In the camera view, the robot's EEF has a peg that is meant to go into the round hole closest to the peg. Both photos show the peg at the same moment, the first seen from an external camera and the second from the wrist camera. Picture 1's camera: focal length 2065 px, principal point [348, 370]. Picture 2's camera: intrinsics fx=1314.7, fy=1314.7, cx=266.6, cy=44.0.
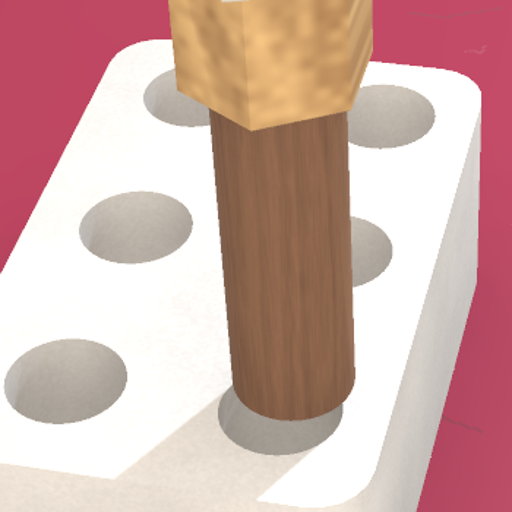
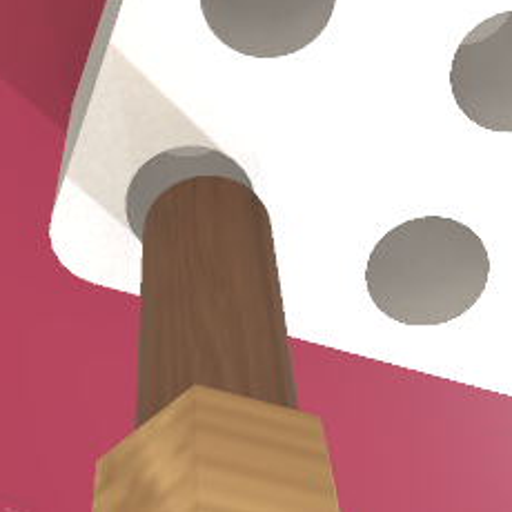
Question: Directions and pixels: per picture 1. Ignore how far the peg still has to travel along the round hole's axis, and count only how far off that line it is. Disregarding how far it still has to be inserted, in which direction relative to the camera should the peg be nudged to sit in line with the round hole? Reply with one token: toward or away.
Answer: toward

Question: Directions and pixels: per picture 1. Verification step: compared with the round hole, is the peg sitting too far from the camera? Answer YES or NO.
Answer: YES

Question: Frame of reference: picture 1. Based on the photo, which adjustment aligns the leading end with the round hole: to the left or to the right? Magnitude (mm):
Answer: left, 2.3 mm

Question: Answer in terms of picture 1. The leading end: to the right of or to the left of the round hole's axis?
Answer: right
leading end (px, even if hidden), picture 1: [294, 387]
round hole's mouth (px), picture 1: [280, 410]
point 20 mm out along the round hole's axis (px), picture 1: [273, 310]
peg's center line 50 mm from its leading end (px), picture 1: [278, 114]
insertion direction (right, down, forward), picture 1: [0.02, 0.72, 0.69]
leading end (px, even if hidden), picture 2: [207, 227]
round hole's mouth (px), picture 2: [190, 204]
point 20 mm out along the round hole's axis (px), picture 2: [192, 275]
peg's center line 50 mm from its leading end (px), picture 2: [218, 447]
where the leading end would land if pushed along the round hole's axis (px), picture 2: [206, 219]
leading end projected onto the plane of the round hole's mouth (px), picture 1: [295, 398]
